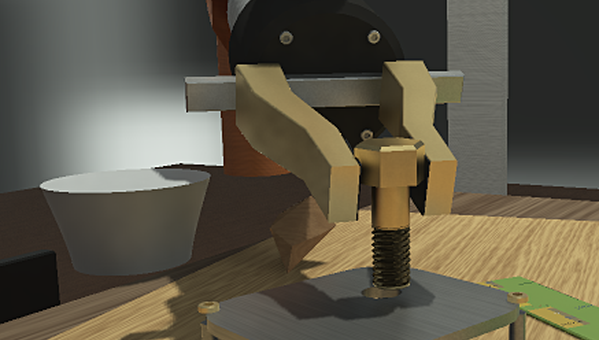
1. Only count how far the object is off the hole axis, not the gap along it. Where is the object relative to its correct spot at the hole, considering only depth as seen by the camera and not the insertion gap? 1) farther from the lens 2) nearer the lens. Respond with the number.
2

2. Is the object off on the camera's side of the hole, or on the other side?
the camera's side

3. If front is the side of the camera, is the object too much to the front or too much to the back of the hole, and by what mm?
Too much to the front, 3.1 mm.

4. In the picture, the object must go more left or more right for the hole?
More left

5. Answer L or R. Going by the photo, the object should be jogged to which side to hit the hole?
L

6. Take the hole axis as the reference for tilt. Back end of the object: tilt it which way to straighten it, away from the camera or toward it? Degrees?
Away from the camera, 3°
